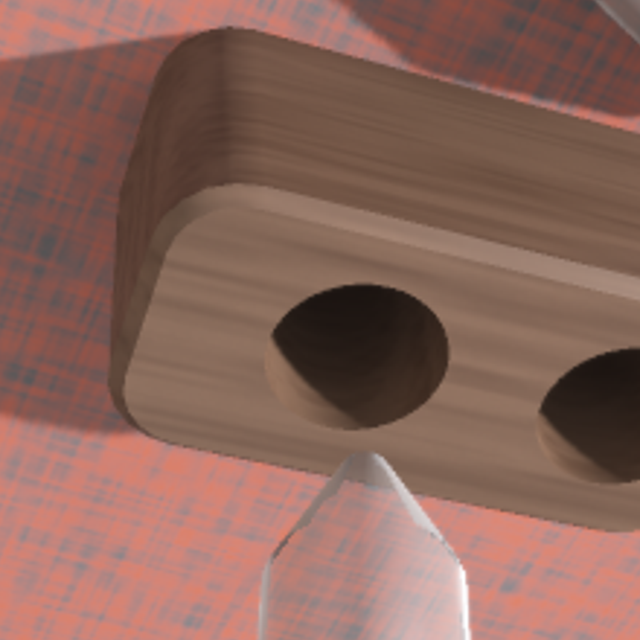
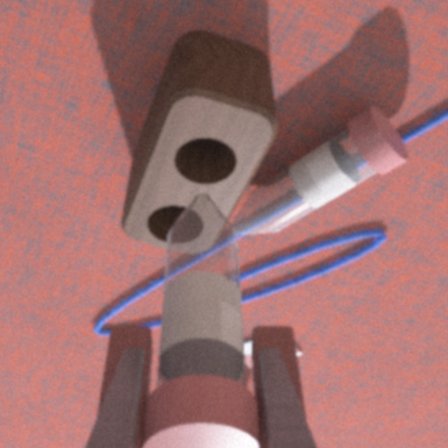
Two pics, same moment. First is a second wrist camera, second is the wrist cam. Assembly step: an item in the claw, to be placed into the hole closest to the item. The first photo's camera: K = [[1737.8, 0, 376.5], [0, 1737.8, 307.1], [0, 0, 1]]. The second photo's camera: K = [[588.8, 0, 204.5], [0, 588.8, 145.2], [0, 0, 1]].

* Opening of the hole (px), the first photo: (357,359)
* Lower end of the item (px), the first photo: (364,469)
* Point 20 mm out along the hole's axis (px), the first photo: (373,483)
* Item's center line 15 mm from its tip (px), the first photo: (363,574)
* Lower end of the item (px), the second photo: (202,199)
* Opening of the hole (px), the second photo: (205,161)
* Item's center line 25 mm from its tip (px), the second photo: (202,261)
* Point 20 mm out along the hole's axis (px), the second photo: (203,207)
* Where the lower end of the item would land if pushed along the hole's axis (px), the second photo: (204,160)
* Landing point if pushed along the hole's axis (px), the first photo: (351,362)
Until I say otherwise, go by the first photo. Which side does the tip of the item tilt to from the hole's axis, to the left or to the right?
Right
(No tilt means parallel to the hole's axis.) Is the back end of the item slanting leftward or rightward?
It slants leftward.
